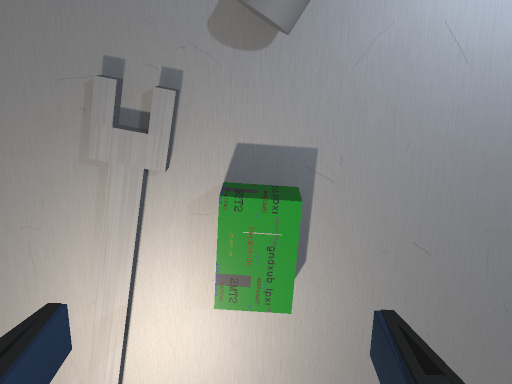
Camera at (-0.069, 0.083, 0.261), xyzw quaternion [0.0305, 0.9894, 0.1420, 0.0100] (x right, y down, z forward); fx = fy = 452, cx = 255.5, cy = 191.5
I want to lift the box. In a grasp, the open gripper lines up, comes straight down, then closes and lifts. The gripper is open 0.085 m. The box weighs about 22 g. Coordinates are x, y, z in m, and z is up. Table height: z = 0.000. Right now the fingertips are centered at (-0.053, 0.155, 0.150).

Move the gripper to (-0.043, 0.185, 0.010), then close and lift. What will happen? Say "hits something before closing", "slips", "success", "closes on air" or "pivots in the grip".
success

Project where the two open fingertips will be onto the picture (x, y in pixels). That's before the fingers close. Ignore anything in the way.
(158, 238) and (300, 240)

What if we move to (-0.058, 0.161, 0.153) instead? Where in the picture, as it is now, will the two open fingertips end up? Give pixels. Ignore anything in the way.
(89, 349) and (393, 355)

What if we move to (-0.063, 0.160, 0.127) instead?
(131, 298) and (386, 303)
